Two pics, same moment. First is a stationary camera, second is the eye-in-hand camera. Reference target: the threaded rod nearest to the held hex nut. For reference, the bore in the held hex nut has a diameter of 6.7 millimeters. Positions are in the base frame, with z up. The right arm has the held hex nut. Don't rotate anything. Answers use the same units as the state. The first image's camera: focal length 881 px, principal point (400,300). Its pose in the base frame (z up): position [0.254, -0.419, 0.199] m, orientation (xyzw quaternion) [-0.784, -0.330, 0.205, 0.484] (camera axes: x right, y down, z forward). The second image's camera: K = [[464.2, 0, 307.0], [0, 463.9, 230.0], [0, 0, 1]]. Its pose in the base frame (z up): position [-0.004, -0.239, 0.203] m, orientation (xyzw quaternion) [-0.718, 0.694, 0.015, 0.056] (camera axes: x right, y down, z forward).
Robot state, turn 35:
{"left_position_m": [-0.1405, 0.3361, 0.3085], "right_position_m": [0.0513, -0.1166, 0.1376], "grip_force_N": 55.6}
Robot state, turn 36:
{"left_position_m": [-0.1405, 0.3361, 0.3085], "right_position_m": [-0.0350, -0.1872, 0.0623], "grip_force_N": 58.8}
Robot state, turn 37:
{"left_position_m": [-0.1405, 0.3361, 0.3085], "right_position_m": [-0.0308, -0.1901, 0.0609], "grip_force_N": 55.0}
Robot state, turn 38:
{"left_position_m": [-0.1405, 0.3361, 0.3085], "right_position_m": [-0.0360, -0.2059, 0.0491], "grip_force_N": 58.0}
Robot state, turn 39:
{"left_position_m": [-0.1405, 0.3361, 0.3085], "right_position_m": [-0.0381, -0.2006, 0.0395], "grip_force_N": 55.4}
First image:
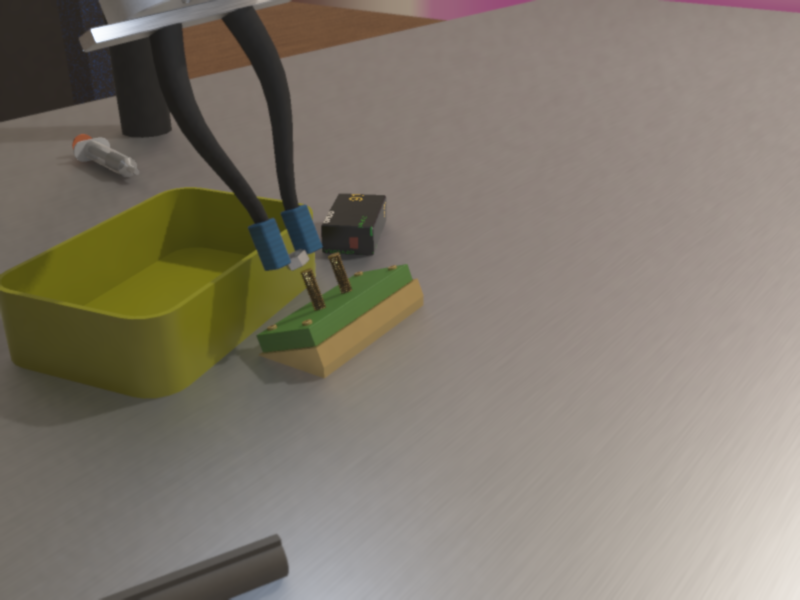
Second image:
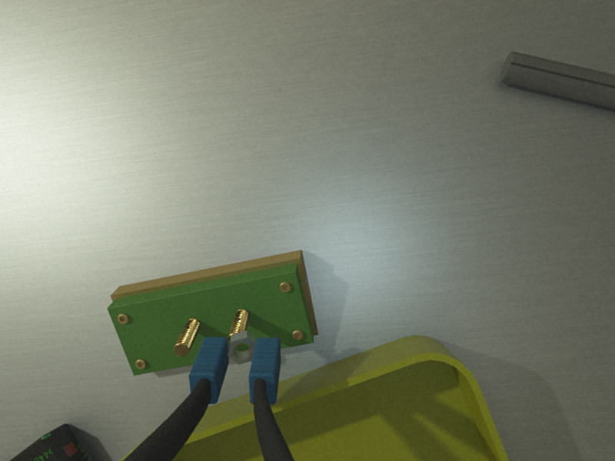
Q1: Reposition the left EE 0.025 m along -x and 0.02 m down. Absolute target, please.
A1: [-0.1655, 0.3361, 0.2885]
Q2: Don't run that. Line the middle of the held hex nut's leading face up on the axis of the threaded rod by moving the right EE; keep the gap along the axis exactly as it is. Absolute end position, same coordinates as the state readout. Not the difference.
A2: [-0.0394, -0.1973, 0.0393]
